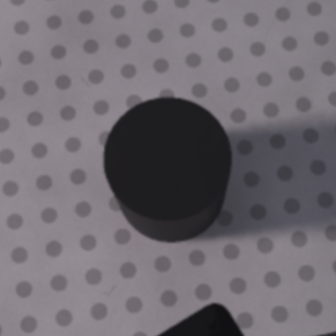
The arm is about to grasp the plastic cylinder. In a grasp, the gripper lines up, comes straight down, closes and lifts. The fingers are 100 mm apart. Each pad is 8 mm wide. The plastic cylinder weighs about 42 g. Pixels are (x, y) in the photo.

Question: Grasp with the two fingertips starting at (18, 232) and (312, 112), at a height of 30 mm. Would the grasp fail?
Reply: No
